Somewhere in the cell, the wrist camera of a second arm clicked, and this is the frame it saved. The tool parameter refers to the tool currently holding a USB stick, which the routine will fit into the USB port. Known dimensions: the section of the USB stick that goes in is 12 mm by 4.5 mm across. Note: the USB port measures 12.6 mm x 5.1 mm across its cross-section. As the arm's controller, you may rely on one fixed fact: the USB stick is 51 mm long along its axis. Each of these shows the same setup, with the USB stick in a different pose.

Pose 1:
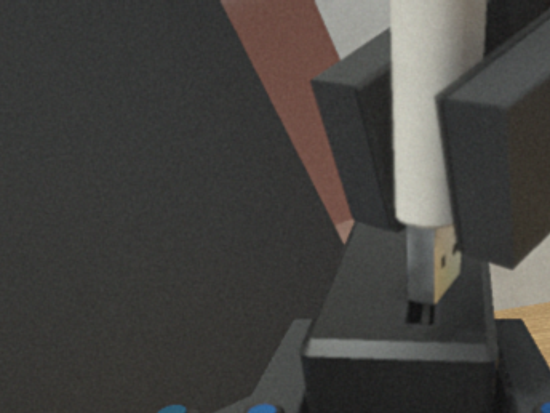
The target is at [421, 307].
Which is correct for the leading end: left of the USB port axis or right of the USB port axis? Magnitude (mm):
right, 2 mm

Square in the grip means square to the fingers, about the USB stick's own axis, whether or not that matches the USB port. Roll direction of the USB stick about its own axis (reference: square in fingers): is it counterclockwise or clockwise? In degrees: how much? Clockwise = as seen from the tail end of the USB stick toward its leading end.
counterclockwise, 17°

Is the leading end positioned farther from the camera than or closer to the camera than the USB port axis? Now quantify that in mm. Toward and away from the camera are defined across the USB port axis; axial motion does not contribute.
closer, 9 mm

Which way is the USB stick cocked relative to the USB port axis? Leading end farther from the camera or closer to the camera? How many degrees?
0°

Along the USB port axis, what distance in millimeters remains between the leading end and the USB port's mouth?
9 mm

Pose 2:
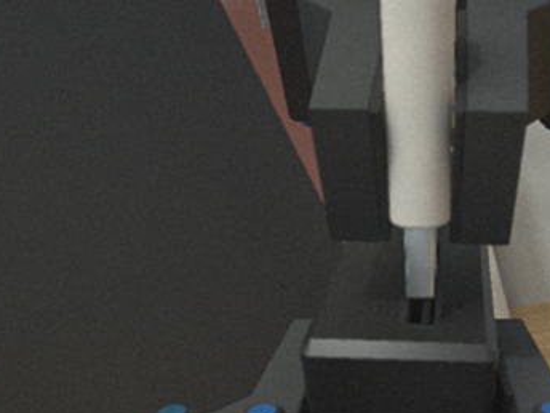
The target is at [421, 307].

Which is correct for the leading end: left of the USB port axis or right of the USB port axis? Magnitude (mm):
0 mm

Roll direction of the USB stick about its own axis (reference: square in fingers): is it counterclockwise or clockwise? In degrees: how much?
0°

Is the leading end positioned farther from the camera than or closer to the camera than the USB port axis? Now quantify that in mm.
closer, 1 mm

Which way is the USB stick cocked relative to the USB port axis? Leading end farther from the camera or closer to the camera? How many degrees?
closer, 1°

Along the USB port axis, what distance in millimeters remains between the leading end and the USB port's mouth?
6 mm

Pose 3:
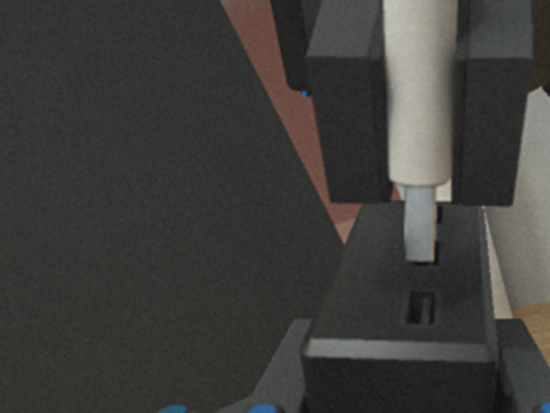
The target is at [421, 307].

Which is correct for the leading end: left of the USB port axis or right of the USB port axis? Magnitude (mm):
0 mm

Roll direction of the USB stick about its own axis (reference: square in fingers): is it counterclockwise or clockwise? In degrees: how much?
0°

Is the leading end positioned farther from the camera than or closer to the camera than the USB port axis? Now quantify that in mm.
0 mm

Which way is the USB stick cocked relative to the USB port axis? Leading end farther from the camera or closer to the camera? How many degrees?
0°

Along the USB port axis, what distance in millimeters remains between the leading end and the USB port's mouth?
12 mm

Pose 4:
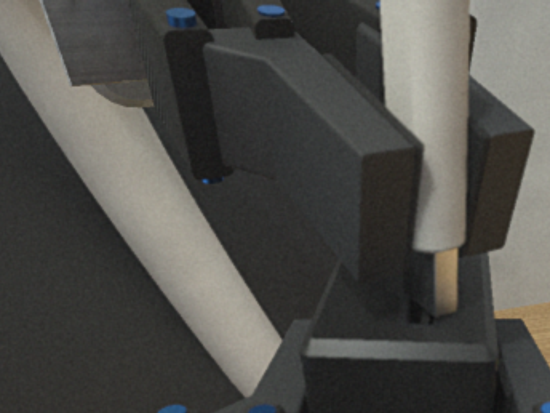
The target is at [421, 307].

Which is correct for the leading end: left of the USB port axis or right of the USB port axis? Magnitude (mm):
right, 1 mm

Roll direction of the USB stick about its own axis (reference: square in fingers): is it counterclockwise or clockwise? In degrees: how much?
0°

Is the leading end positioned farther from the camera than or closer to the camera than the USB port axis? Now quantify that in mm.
farther, 1 mm

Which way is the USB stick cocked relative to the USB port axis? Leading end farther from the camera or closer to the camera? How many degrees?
closer, 2°

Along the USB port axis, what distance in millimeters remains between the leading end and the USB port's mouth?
1 mm

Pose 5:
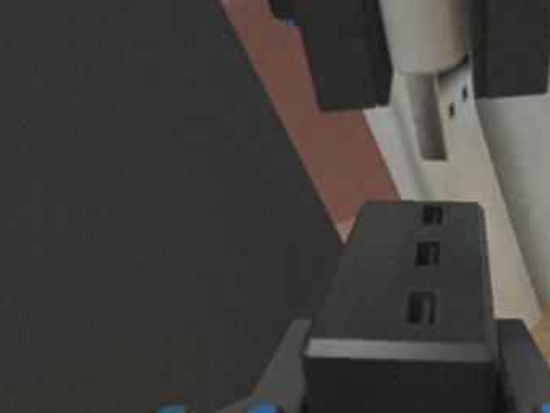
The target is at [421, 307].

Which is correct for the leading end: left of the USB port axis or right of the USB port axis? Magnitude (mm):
right, 4 mm

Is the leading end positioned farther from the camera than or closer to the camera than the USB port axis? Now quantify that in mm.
0 mm

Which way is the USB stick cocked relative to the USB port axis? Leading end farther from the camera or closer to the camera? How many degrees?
farther, 12°

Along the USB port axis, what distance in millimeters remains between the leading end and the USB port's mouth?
28 mm

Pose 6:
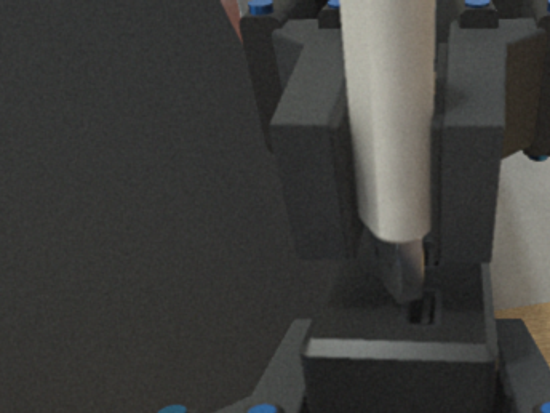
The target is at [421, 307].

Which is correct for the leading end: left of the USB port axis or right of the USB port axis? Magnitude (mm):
left, 4 mm

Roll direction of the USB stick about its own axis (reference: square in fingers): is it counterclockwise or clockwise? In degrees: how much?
counterclockwise, 31°

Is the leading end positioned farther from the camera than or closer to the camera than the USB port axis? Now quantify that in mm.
0 mm

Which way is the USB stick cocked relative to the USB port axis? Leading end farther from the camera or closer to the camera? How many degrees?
farther, 8°

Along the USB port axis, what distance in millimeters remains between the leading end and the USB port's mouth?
5 mm

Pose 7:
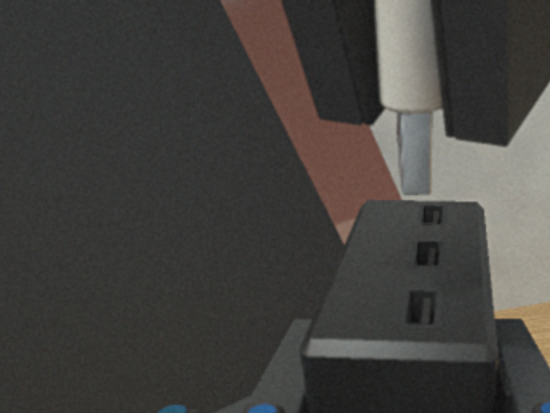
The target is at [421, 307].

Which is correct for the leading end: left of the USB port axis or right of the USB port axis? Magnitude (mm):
left, 1 mm

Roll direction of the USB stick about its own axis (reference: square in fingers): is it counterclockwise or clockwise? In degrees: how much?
counterclockwise, 32°

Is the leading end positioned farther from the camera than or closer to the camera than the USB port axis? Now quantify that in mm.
farther, 2 mm

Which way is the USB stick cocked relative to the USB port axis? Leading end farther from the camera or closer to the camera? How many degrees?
farther, 6°

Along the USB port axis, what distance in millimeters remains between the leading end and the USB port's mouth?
22 mm

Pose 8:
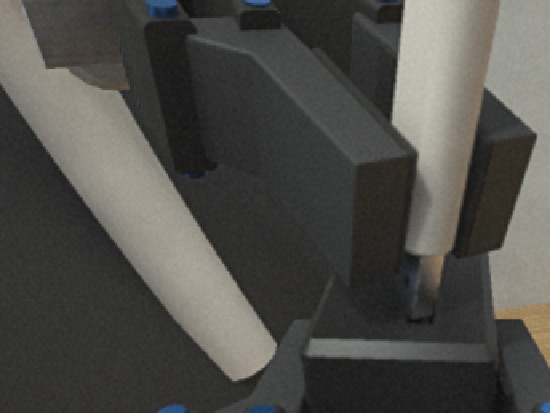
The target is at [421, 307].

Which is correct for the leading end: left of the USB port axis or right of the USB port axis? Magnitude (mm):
left, 3 mm

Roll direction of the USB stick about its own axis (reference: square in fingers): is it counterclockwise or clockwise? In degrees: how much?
0°

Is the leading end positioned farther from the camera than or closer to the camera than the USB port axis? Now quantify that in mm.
0 mm

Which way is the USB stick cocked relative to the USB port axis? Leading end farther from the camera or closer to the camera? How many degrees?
farther, 1°

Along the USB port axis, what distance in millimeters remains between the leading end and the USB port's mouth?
1 mm
